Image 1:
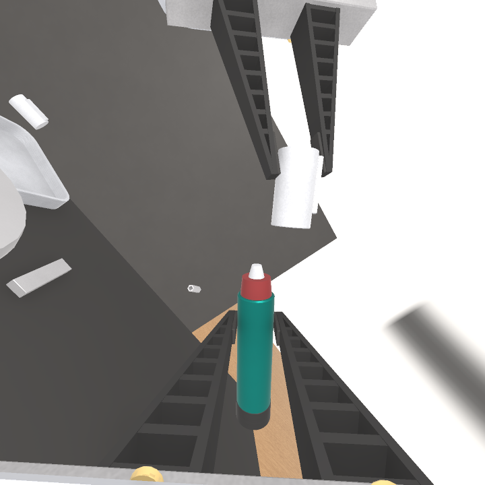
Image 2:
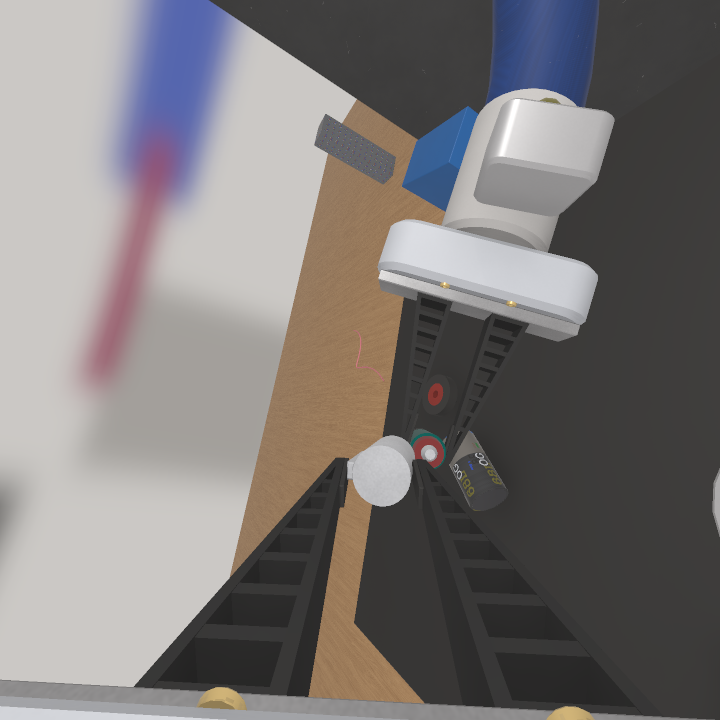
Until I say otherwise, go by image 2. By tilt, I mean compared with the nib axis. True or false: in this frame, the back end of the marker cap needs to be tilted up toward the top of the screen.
True
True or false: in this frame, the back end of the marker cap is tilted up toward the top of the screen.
False
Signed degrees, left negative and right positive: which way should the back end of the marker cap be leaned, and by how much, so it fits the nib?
+5°
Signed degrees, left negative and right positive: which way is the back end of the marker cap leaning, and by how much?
-5°
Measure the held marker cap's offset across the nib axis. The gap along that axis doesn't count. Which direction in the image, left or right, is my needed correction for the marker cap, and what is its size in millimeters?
Right, 16.7 mm
